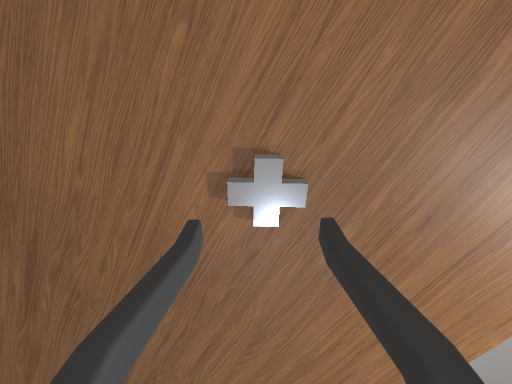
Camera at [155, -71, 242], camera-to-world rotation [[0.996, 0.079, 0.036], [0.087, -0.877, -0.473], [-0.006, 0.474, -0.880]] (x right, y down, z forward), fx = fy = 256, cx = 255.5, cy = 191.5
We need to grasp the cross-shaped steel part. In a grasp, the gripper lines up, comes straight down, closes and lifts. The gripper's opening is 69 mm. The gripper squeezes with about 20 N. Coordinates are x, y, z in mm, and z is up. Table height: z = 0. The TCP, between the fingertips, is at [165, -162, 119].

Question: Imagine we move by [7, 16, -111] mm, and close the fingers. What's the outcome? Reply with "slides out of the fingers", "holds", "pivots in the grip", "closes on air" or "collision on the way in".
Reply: closes on air

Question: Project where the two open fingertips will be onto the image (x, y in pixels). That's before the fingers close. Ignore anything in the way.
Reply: [231, 147] and [305, 145]

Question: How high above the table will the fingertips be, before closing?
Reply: 9 mm
